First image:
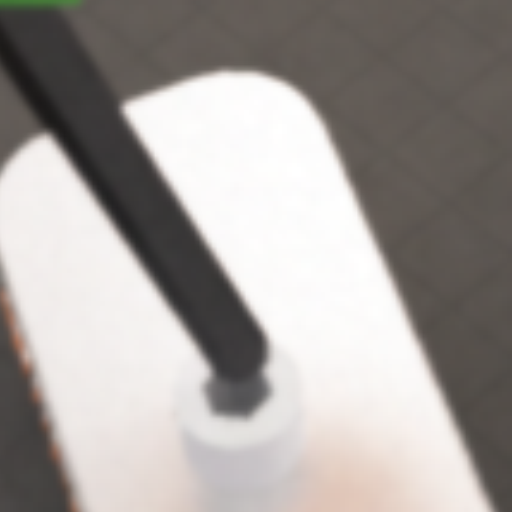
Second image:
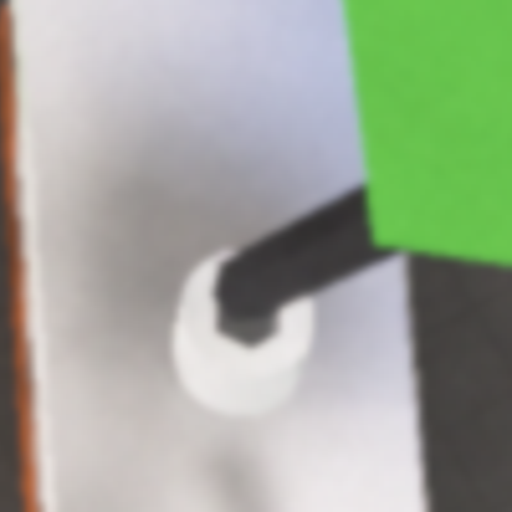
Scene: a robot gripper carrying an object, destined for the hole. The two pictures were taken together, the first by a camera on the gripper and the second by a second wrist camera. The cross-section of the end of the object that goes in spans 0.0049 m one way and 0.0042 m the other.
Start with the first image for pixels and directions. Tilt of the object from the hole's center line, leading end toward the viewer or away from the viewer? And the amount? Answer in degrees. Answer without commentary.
11 degrees toward

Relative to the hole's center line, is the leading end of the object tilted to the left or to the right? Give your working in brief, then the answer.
Leading end at (245, 360)
30 mm back along its center line: (51, 69)
If it were straight, that would be at (210, 93)
The difference has a component of 157.2 px to the left
At about 16.8 px/mm, that's 157.2 / 16.8 = 9.4 mm
Its back end leans asin(9.4 / 30) = 18° that way, so its leading end points to the right
So: Right

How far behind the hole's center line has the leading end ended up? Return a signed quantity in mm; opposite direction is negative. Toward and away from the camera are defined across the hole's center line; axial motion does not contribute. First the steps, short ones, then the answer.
The first image: leading end at (245, 360), hole at (237, 389)
The second image: leading end at (240, 290), hole at (247, 313)
Let g be the gap along the axis, d the offset away from the first image's camera, and s the offset to the right in the first image
s ≈ 0.8 mm
In the first image it looks 1.9 mm out along the axis: 0.51 g + 0.86 d = 1.9
In the second image it looks 1.4 mm out along the axis: 0.44 g - 0.9 d - 0.07 s = 1.4
Solving: g = 3.5 mm, d = 0.1 mm
So: 0.1

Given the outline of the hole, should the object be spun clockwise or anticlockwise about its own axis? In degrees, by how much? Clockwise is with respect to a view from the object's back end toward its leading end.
15 degrees anticlockwise
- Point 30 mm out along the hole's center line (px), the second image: (298, 87)
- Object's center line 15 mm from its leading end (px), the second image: (327, 246)
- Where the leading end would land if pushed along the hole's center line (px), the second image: (235, 313)
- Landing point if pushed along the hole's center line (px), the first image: (248, 385)

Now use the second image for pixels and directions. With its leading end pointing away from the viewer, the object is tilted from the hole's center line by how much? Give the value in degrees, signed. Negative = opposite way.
10

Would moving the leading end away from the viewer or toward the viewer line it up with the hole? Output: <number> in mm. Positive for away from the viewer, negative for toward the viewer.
0.2
